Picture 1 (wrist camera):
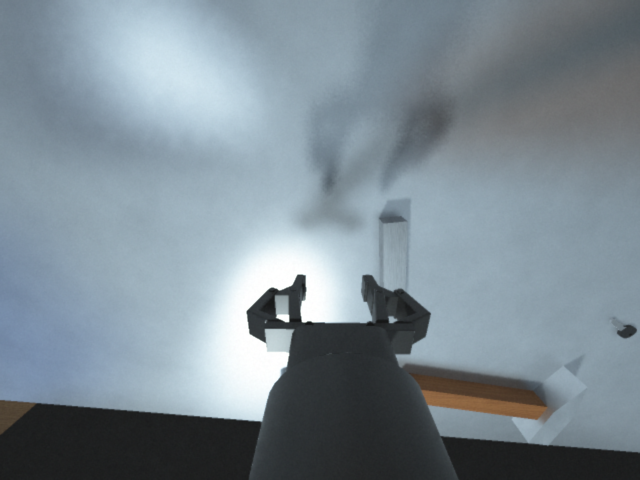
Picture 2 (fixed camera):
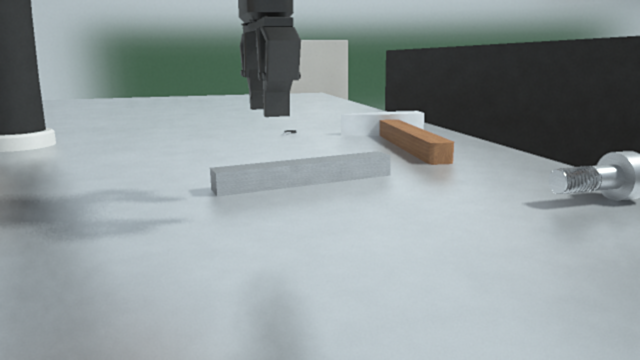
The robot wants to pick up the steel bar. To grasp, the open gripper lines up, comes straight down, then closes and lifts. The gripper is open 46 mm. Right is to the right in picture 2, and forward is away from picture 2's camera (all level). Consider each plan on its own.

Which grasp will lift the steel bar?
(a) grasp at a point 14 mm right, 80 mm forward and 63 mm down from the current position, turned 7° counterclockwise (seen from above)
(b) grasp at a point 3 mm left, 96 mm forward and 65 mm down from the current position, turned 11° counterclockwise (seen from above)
(a)

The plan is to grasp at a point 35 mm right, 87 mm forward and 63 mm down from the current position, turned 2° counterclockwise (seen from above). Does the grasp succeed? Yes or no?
Yes

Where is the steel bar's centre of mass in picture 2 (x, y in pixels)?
(304, 171)

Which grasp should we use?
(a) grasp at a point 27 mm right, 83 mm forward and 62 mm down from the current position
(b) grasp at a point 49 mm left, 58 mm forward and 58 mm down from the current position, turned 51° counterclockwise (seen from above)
(a)

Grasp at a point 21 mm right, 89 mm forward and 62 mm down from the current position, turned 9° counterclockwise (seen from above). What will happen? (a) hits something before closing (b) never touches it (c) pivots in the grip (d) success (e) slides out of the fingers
d

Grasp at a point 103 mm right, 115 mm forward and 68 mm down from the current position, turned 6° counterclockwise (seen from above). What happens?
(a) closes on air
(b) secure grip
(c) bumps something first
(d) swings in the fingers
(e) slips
d

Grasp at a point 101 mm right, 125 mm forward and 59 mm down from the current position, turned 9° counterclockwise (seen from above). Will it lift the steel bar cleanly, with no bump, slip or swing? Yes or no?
No

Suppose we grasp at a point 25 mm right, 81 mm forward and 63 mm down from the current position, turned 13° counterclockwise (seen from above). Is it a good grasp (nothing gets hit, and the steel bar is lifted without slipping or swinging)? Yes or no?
Yes

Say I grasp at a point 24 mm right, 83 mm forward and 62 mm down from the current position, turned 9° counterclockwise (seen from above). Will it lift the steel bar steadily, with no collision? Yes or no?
Yes
